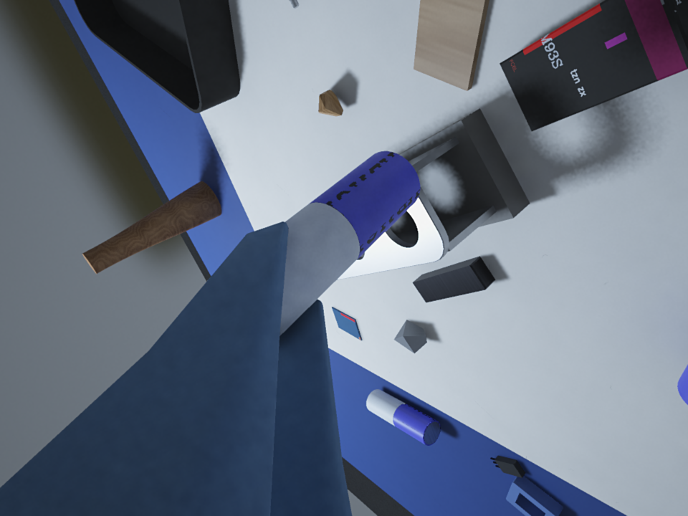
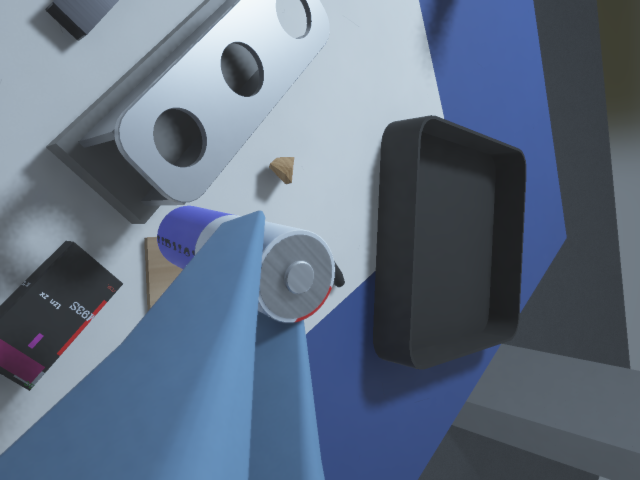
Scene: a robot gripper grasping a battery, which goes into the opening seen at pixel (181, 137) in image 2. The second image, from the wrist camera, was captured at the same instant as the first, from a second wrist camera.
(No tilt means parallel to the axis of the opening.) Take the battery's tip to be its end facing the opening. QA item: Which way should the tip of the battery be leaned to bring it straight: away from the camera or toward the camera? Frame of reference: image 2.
The tip should be leaned 11° toward the camera.
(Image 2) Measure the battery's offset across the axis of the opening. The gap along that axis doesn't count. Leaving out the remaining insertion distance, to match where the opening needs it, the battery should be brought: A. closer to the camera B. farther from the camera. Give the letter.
B
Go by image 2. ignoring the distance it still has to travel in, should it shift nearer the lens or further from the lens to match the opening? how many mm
further from the lens, 10.9 mm
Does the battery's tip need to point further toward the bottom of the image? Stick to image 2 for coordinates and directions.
Yes
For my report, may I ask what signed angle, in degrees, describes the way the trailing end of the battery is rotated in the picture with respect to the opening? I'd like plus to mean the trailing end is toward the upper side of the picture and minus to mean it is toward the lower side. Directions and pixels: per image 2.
-4°
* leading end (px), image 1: [392, 180]
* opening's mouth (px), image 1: [398, 225]
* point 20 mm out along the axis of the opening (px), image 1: [364, 250]
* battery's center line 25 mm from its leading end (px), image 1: [349, 218]
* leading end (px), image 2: [188, 236]
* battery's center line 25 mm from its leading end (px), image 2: [217, 247]
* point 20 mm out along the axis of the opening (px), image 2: [211, 131]
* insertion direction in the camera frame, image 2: [-0.72, -0.04, 0.70]
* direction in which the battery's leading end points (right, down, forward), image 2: [-0.58, -0.14, 0.80]
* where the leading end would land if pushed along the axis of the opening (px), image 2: [166, 234]
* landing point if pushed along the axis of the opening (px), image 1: [421, 160]
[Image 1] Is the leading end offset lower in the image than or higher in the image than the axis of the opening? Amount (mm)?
higher, 14.6 mm
